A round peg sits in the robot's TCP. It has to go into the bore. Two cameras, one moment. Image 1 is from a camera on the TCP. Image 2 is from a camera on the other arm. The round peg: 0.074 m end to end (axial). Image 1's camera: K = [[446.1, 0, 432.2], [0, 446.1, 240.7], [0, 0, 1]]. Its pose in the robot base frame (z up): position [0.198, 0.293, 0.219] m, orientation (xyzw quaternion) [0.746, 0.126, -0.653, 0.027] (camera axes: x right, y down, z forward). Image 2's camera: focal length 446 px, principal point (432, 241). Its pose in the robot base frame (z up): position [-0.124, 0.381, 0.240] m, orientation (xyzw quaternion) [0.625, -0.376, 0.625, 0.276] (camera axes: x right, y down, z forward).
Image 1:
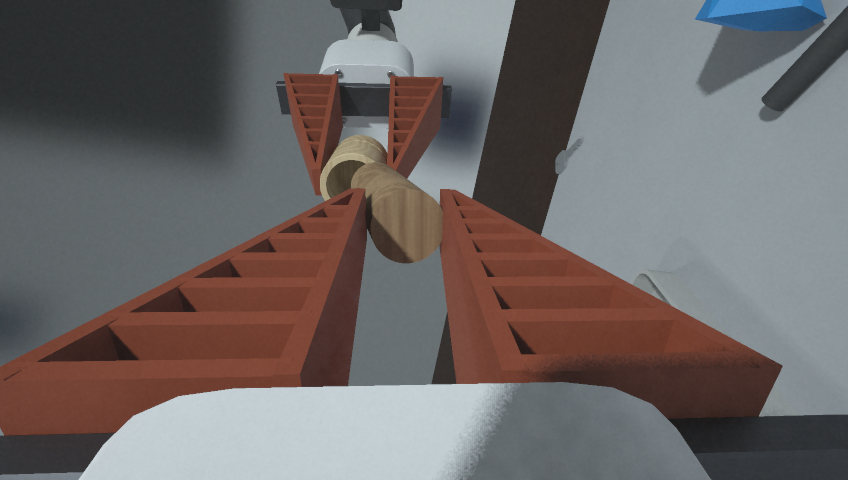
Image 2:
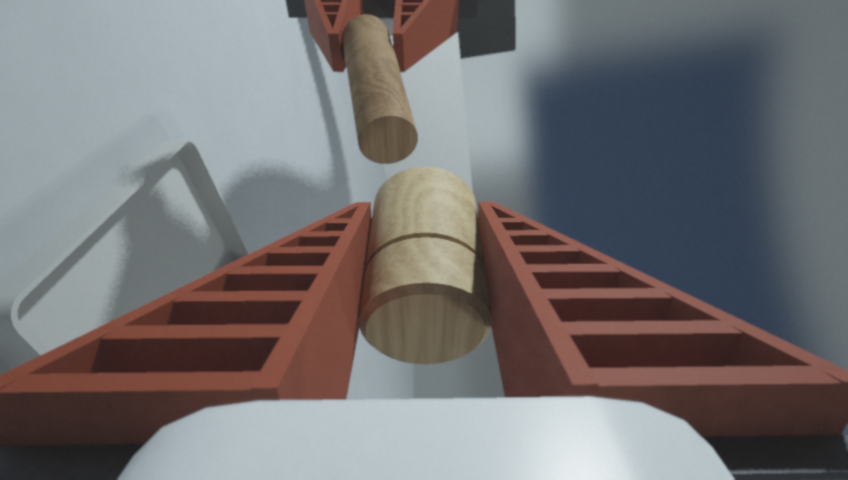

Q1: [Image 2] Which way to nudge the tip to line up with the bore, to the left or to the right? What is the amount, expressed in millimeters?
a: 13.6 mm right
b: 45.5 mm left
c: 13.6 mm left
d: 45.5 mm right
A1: a

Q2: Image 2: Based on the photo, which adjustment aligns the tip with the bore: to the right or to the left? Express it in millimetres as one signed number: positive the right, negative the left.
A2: 13.6

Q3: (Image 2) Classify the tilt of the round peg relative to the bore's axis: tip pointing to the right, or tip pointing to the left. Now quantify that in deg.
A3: right, 11°

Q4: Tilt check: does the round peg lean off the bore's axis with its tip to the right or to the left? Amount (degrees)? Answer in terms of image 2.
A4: right, 11°

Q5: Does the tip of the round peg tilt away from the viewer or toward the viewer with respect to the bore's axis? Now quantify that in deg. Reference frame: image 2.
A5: away, 8°

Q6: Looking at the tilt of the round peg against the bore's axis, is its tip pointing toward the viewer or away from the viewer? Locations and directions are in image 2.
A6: away

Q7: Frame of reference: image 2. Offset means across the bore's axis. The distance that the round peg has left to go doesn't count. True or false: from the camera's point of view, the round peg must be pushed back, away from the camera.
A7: True

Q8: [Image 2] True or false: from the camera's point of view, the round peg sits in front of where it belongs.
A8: True
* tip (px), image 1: (375, 187)
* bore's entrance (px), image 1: (353, 186)
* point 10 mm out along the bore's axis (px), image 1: (351, 192)
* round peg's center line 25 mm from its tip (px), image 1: (383, 196)
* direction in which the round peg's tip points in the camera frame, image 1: [-0.25, -0.27, 0.93]
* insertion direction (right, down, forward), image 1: [-0.06, -0.41, 0.91]
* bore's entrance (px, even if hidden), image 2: (424, 208)
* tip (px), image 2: (388, 141)
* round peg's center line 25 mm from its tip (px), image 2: (379, 100)
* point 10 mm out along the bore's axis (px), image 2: (424, 190)
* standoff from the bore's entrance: 28.1 mm
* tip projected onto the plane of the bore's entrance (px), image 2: (383, 187)
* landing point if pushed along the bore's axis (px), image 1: (379, 170)
